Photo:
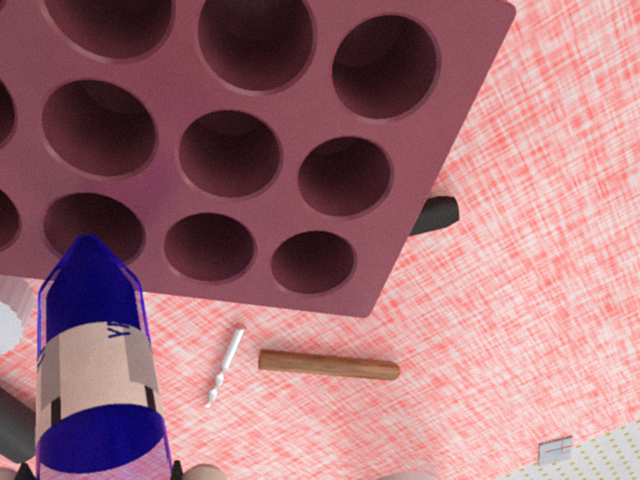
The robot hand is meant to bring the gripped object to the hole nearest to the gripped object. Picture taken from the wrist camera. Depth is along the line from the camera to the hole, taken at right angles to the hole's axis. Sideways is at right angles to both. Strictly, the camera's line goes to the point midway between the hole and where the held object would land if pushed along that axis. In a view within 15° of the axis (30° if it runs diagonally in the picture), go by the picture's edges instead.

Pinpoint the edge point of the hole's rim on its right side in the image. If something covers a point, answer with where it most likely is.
x=140, y=247

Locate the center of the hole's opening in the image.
x=93, y=234

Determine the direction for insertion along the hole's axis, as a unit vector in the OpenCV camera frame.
[-0.13, -0.63, 0.77]

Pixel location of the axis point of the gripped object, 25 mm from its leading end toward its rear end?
x=91, y=297

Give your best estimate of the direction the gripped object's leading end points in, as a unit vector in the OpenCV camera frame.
[-0.36, -0.64, 0.68]

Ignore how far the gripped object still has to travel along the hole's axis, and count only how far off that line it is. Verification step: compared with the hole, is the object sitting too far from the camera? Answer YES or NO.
YES

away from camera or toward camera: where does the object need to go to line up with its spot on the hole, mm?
toward camera, 3 mm

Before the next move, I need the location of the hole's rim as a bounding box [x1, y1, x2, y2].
[42, 194, 142, 269]

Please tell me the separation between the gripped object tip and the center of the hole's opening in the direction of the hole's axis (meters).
0.001 m

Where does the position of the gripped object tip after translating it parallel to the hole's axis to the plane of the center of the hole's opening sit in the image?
x=87, y=239

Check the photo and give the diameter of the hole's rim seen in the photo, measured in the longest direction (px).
102 px

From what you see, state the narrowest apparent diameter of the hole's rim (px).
72 px

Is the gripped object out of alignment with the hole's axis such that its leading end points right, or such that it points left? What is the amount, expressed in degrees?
left, 14 degrees

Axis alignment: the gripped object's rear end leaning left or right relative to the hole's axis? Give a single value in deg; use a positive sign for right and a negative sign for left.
+14

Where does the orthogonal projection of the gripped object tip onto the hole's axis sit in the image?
x=92, y=235

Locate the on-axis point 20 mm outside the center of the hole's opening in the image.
x=79, y=276

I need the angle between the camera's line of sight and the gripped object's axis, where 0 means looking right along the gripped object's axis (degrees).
40 degrees

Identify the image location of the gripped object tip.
x=87, y=241

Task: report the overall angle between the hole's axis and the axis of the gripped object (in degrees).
14 degrees
